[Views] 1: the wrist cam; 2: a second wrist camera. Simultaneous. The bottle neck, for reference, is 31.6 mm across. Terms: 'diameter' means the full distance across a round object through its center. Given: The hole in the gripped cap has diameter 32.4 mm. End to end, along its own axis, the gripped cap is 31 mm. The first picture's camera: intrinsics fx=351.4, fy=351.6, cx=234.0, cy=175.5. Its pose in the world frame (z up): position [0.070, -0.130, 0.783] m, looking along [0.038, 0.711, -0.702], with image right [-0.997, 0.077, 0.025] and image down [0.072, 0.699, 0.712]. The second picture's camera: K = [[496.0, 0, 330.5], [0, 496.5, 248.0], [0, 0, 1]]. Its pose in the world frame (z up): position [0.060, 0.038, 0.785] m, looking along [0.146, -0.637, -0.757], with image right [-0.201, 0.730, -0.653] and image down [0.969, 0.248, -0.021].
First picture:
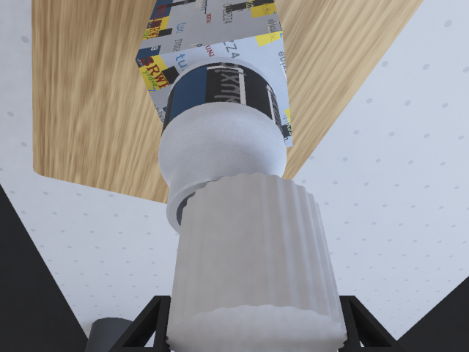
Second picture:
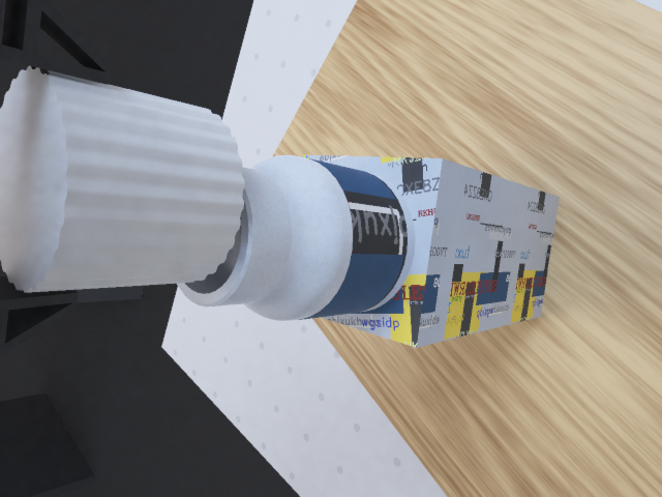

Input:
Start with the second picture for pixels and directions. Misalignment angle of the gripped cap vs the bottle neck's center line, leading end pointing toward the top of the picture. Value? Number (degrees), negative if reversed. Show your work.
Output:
Leading end at (189, 195)
30 mm back along its center line: (32, 181)
If it were straight, that would be at (33, 177)
The difference has a component of 4.4 px toward the bottom of the picture
At about 6.02 px/mm, that's 4.4 / 6.02 = 0.7 mm
Its back end leans asin(0.7 / 30) = 1° that way, so its leading end points toward the top of the picture
So: 1

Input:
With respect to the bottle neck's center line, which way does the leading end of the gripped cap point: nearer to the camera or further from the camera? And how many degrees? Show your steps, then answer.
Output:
Leading end at (189, 195)
30 mm back along its center line: (32, 181)
If it were straight, that would be at (33, 177)
The difference has a component of 0.3 px further from the camera
At about 2.16 px/mm, that's 0.3 / 2.16 = 0.1 mm
Its back end leans asin(0.1 / 30) = 0° that way
So: 0 deg

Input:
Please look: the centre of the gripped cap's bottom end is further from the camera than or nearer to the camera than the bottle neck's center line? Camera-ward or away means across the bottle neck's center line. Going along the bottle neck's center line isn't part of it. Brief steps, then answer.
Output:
The second picture: leading end at (189, 195), bottle neck at (203, 234)
The first picture: leading end at (250, 221), bottle neck at (222, 217)
Let g be the gap along the axis, d the offset away from the second picture's camera, and s the offset downward in the second picture
s ≈ -8.0 mm
In the second picture it looks 3.2 mm out along the axis: 0.82 g + 0.57 d + 0.02 s = 3.2
In the first picture it looks 1.1 mm out along the axis: 0.79 g - 0.59 d + 0.16 s = 1.1
Solving: g = 3.6 mm, d = 0.8 mm
So: further
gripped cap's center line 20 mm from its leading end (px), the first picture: (253, 291)
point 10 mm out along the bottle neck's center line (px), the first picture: (222, 247)
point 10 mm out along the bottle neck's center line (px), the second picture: (161, 232)
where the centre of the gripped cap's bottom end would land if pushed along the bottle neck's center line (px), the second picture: (203, 197)
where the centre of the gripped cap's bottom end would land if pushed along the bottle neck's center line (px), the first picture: (250, 210)
